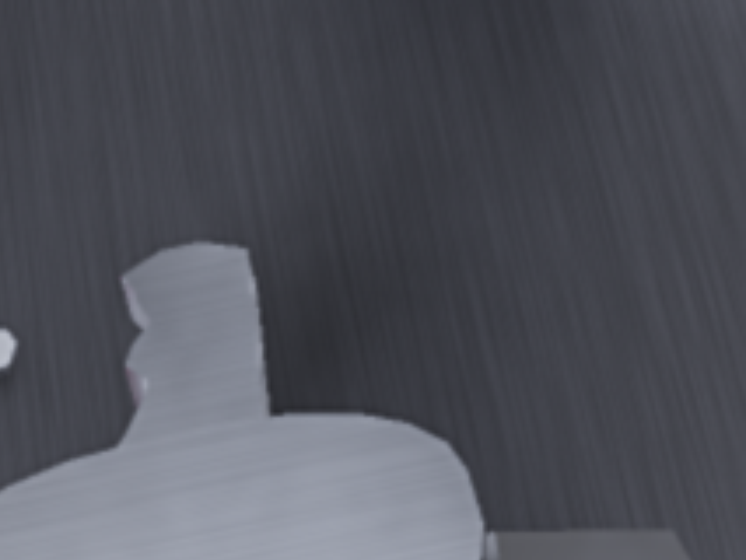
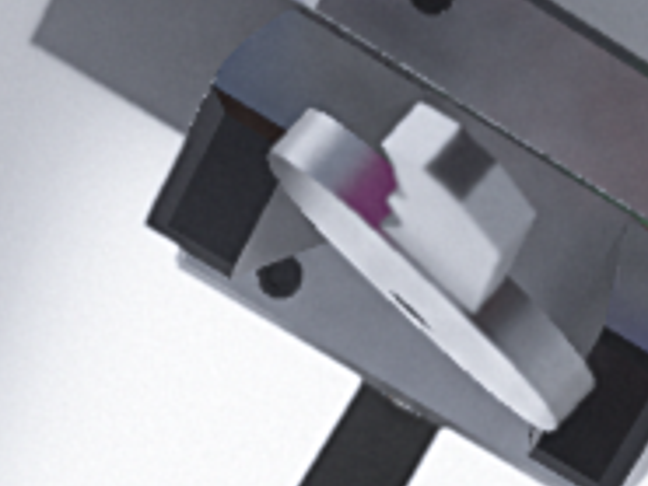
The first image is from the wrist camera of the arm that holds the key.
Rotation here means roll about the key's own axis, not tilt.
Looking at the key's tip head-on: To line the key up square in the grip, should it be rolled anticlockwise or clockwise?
anticlockwise
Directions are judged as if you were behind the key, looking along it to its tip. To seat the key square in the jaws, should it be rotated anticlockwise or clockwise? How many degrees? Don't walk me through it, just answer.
12 degrees clockwise
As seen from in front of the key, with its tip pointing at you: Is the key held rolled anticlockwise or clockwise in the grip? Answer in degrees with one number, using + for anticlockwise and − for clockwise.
-12
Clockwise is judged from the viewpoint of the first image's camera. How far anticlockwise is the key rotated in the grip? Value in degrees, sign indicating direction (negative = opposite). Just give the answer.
12
